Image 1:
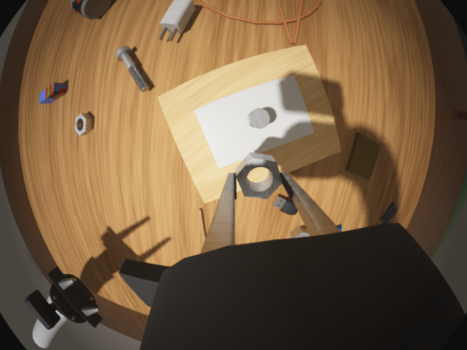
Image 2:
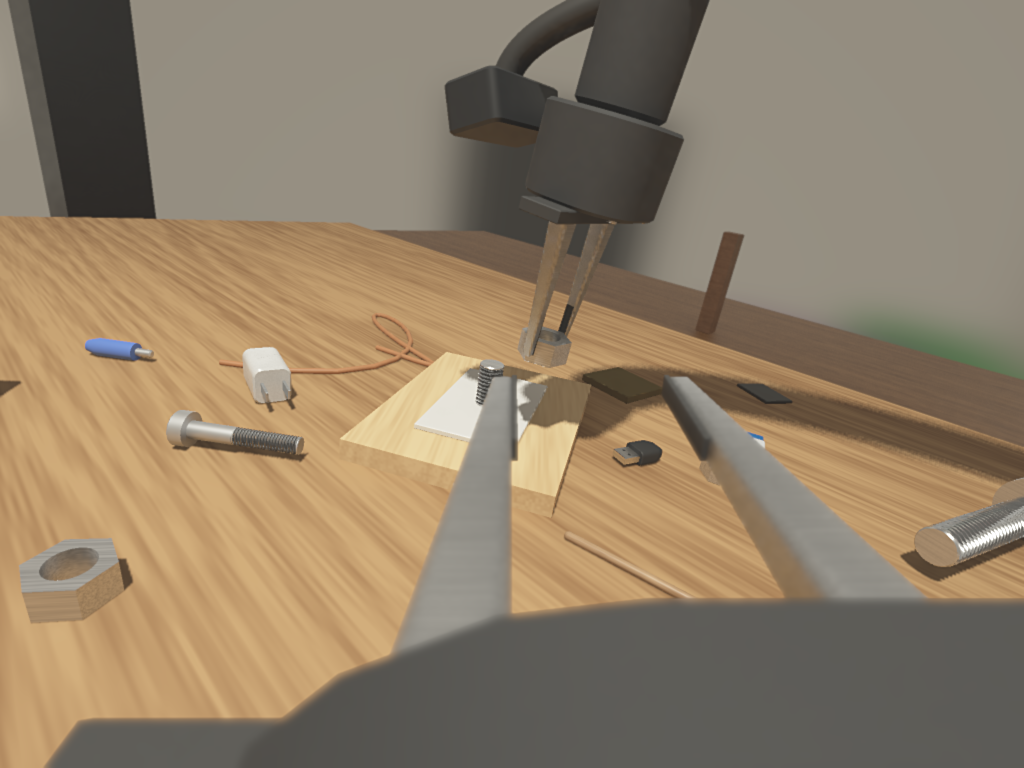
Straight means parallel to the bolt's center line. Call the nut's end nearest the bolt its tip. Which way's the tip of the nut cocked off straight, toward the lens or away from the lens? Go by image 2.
Away

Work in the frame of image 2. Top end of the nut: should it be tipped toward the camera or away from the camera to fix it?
away

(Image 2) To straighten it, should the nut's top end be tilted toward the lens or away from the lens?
Away from the lens, 3.0 degrees.

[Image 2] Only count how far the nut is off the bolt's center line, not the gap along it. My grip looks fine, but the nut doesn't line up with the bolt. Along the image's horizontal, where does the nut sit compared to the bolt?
To the right of it.

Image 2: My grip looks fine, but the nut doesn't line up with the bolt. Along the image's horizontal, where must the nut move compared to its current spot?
To the left of it.

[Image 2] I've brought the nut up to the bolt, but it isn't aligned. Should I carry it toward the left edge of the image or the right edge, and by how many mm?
The left edge, 28.7 mm

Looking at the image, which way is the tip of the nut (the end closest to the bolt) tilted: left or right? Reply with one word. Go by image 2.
left

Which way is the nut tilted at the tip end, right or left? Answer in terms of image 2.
Left

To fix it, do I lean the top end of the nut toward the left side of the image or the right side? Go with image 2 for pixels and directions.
Left side

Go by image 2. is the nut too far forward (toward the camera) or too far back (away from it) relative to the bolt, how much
too far forward, 23.0 mm

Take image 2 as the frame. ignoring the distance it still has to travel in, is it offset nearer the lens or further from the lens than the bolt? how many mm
nearer the lens, 23.0 mm
